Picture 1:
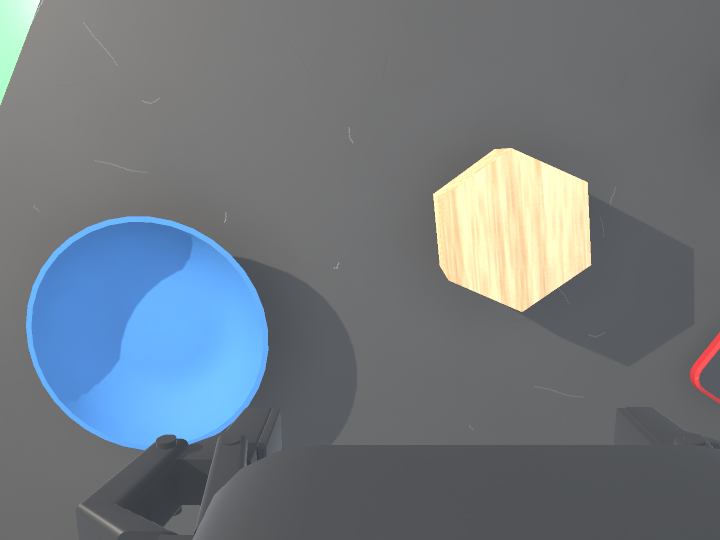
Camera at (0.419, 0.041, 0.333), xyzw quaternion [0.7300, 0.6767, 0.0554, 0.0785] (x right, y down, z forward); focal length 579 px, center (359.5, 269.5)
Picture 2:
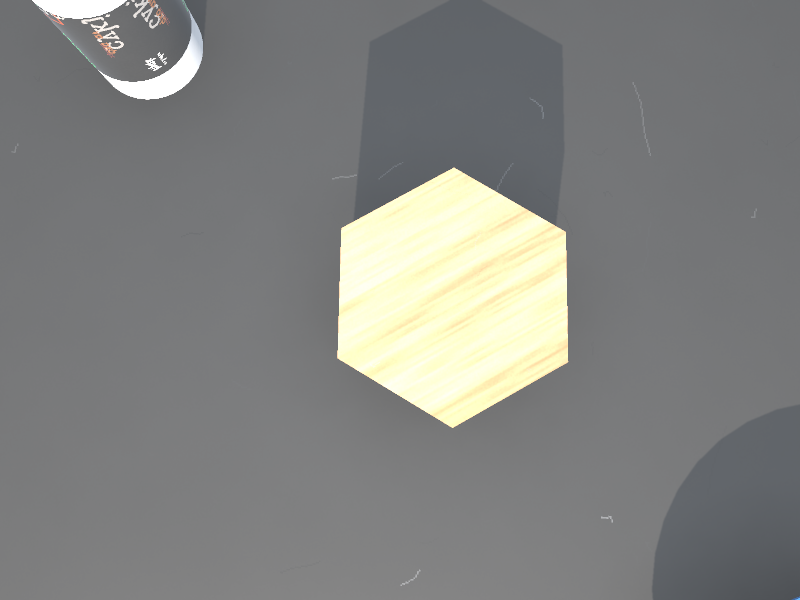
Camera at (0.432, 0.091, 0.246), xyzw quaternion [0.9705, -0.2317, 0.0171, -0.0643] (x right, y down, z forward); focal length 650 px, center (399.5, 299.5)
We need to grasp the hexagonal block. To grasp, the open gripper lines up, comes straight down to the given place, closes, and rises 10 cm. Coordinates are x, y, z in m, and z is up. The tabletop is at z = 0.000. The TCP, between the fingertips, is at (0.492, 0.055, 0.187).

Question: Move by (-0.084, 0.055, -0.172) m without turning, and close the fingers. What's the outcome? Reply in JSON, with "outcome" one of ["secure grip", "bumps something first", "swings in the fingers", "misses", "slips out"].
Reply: {"outcome": "misses"}

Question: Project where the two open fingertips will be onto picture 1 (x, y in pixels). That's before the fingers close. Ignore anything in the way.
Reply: (418, 128) and (589, 125)

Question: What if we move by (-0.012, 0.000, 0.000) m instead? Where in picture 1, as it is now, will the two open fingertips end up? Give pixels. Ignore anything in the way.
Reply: (276, 384) and (614, 383)

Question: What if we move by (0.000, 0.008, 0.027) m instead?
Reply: (299, 478) and (700, 479)

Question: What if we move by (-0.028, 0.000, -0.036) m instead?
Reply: (289, 297) and (569, 295)

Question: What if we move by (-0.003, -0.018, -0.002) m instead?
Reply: (215, 418) and (543, 417)

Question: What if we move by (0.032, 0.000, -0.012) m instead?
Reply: (298, 506) and (597, 507)
